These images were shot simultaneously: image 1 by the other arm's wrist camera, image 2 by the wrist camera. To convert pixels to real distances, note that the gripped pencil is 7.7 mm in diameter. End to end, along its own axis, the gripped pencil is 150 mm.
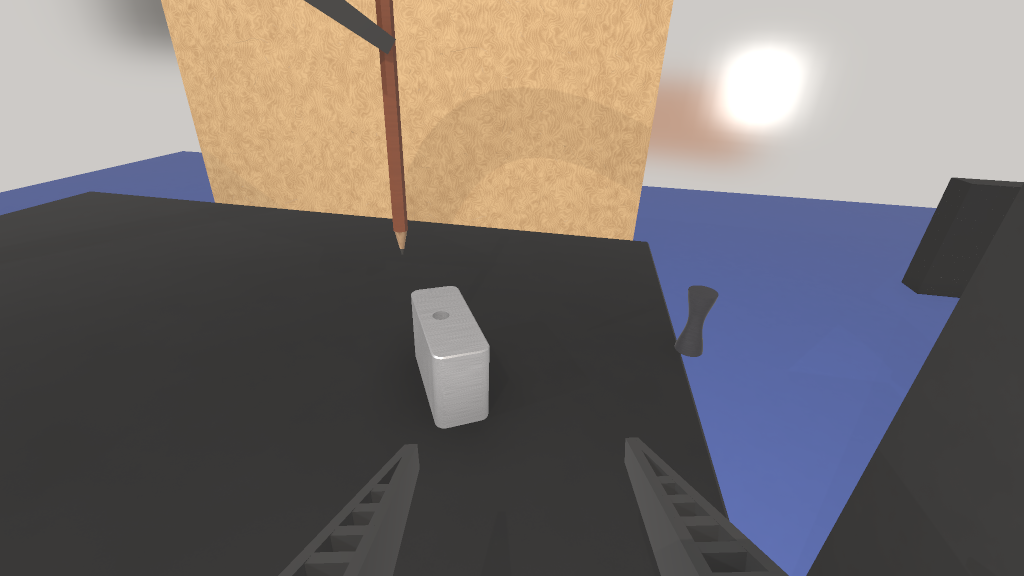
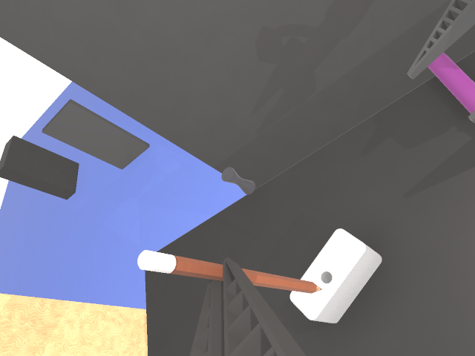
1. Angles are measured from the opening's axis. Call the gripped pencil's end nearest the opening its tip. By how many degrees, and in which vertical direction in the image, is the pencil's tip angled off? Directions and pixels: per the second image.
4° up

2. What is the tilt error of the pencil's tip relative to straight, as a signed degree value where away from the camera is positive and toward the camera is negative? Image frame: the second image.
-2°

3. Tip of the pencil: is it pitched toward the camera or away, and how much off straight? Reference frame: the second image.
Toward, 2°

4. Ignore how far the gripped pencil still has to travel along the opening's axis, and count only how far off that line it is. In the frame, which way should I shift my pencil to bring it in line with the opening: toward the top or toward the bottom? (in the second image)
top

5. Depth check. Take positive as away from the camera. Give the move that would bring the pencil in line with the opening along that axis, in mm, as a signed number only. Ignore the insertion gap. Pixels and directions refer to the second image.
+16.8
